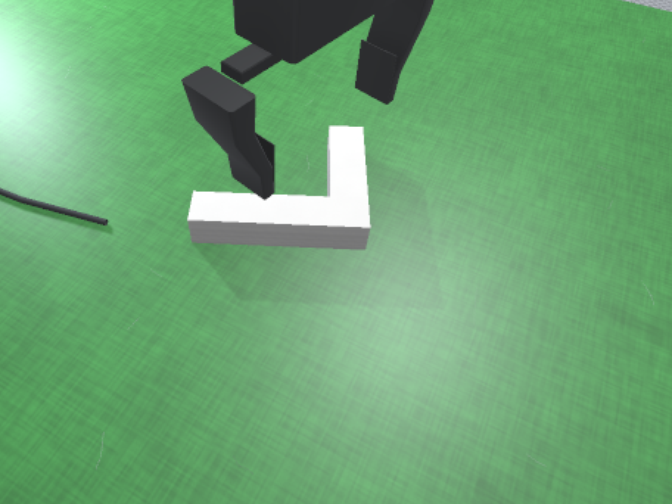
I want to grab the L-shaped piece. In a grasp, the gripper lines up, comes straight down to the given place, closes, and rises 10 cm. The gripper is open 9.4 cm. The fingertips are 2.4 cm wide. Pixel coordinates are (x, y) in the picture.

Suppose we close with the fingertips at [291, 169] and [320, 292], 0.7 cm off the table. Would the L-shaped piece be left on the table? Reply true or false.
false
